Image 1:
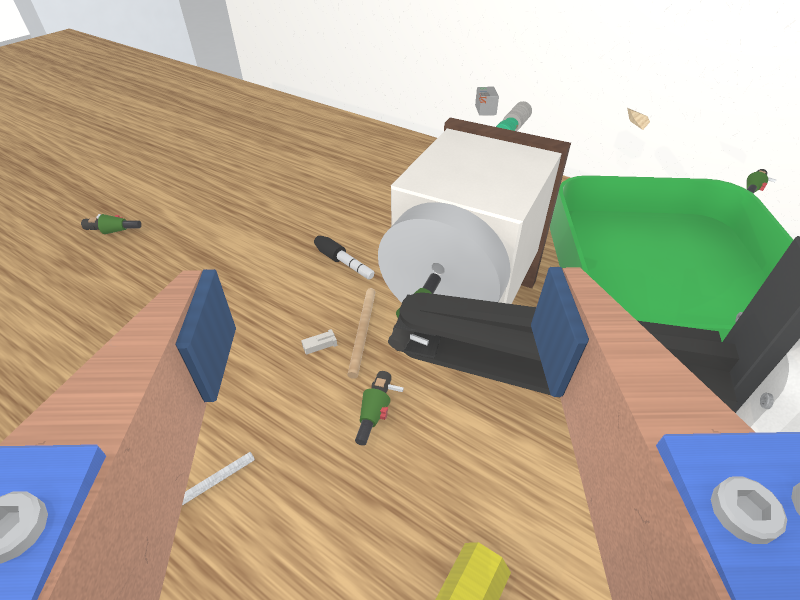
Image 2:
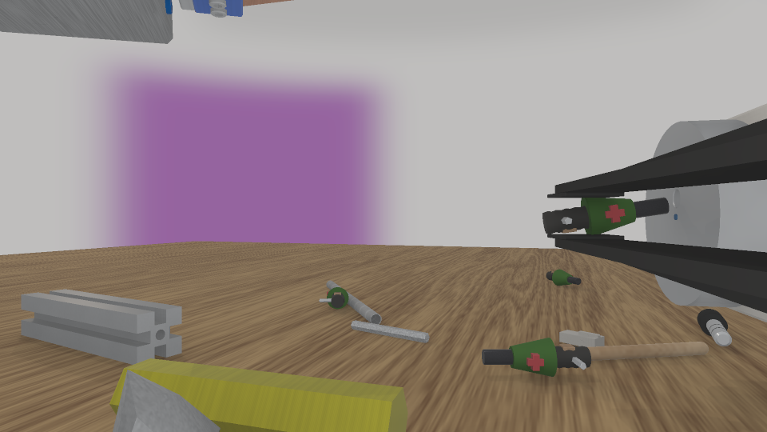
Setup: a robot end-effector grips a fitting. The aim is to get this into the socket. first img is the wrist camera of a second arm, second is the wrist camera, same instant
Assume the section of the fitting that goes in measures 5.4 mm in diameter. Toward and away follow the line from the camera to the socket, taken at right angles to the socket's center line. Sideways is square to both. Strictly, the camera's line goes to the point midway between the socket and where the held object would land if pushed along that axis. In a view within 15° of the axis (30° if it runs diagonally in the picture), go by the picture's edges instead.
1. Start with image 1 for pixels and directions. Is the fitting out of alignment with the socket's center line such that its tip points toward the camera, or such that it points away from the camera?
toward
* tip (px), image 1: [435, 277]
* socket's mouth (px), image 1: [437, 268]
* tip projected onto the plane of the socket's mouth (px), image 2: [677, 205]
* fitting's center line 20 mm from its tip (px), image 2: [600, 214]
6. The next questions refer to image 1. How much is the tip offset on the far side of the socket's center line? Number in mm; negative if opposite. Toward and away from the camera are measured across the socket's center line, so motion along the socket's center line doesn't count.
+1.9
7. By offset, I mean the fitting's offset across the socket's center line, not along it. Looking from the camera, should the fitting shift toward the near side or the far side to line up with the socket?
Near side
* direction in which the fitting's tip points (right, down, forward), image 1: [0.45, -0.73, 0.52]
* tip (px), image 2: [665, 205]
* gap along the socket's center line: 3.3 mm
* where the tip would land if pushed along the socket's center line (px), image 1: [438, 273]
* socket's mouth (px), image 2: [676, 198]
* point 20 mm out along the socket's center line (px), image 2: [610, 199]
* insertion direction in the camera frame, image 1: [0.46, -0.62, 0.63]
